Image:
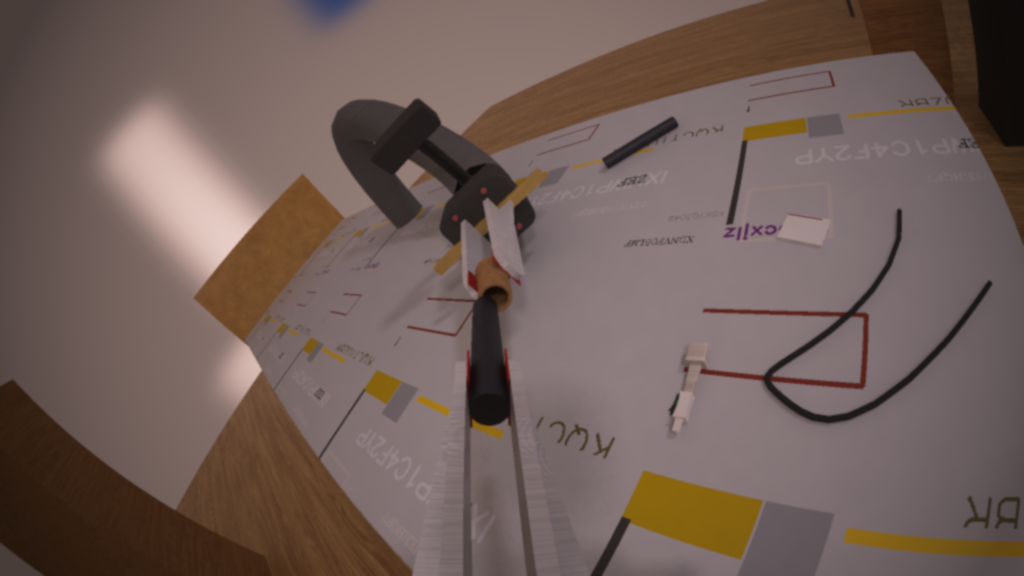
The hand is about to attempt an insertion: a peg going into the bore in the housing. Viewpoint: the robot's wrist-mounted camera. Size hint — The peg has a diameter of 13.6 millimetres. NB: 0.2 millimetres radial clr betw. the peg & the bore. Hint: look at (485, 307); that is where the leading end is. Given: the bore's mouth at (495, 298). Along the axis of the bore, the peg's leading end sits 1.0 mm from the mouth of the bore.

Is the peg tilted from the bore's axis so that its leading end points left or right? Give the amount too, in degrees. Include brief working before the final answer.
Leading end at (485, 307)
50 mm back along its center line: (486, 350)
If it were straight, that would be at (488, 363)
The difference has a component of 0.5 px left
At about 2.32 px/mm, that's 0.5 / 2.32 = 0.2 mm
Its rear end leans asin(0.2 / 50) = 0° that way
Final answer: 0°
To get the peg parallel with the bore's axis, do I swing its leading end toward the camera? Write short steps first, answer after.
If it were straight, the peg would be seen about 29° from end-on
It's seen about 21° from end-on
Its rear end leans 29 - 21 = 8° toward the camera, so its leading end points away from the camera
Final answer: Yes
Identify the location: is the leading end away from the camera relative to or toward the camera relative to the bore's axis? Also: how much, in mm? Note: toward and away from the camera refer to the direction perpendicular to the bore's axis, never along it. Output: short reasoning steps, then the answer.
Leading end at (485, 307), bore at (495, 298)
Gap along the axis ≈ 1.0 mm
Pushed straight in, it lands at (485, 306)
Its miss has a component of 7.8 px away from the camera
Scale that way ≈ 1.63 px/mm
Offset = 7.8 / 1.63 = 4.8 mm
Final answer: 4.8 mm away
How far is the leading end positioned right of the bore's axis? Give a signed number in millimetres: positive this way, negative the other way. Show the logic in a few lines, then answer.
Leading end at (485, 307), bore at (495, 298)
Gap along the axis ≈ 1.0 mm
Pushed straight in, it lands at (485, 306)
Its miss has a component of 11.0 px left
Scale that way ≈ 1.85 px/mm
Offset = 11.0 / 1.85 = 5.9 mm
Final answer: -5.9
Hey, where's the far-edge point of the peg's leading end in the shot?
(486, 319)
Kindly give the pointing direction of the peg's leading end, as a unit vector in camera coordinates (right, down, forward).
[-0.08, -0.32, 0.95]
